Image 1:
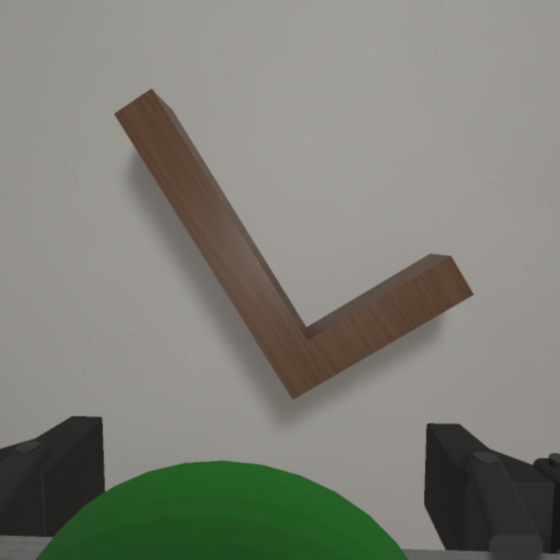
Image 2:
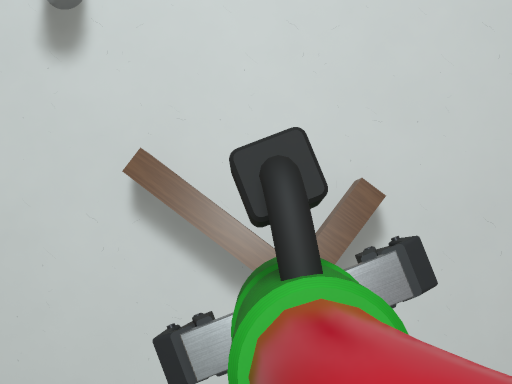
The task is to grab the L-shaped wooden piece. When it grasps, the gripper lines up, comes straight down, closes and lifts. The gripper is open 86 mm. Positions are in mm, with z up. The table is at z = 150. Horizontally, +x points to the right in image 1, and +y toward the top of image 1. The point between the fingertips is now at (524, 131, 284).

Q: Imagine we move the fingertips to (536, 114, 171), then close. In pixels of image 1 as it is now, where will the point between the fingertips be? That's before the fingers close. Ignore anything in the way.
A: (303, 384)

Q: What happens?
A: It slips out as the fingers close.
